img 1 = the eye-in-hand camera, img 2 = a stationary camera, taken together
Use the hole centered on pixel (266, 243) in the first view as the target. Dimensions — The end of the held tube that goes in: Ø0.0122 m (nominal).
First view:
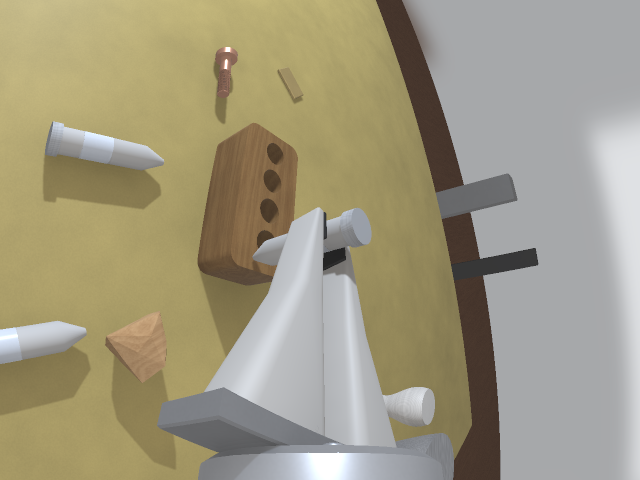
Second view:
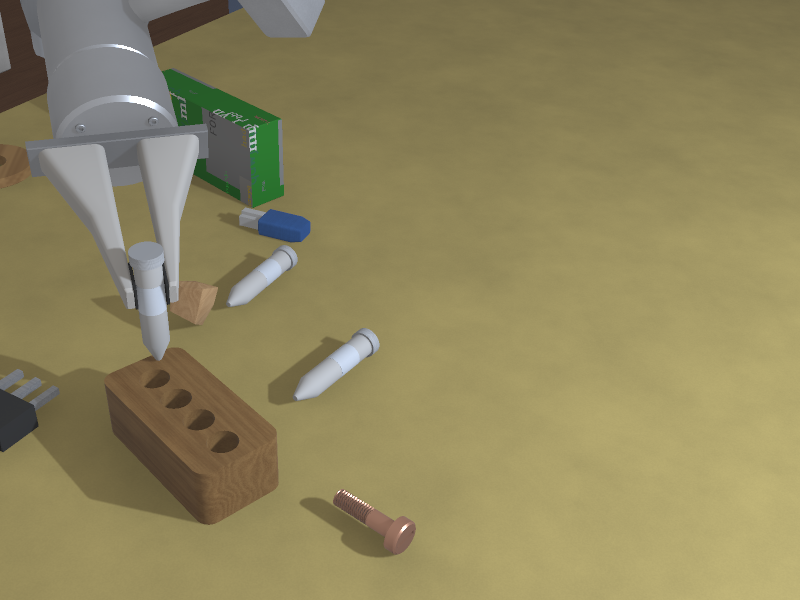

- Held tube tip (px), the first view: (254, 257)
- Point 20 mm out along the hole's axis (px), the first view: (295, 235)
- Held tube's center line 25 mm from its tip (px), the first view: (293, 246)
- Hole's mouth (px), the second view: (154, 378)
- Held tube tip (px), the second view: (158, 358)
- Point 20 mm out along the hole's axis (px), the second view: (149, 343)
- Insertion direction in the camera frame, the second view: [-0.04, 0.83, 0.56]
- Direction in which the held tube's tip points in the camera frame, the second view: [-0.06, 0.80, 0.59]
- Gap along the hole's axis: 2 mm
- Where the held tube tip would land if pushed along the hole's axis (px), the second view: (159, 361)
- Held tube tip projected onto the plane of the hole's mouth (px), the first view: (252, 258)
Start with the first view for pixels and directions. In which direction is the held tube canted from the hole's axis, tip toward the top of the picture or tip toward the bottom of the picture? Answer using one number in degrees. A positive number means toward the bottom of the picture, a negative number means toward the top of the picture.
+2
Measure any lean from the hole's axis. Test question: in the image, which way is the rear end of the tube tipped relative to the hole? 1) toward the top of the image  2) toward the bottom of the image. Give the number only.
1
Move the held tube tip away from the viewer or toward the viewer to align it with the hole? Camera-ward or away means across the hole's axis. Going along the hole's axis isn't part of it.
Away
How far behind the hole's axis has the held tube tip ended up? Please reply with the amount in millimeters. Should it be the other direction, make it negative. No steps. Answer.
-12
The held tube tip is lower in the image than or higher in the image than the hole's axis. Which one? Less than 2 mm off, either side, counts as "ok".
Lower
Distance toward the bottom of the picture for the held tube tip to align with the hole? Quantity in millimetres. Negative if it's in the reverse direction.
-5
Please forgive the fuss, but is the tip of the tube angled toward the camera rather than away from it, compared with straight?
Yes
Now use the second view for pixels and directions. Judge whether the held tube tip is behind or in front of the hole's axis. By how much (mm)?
13 mm behind
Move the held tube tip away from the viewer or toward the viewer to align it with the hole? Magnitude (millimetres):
13 mm toward
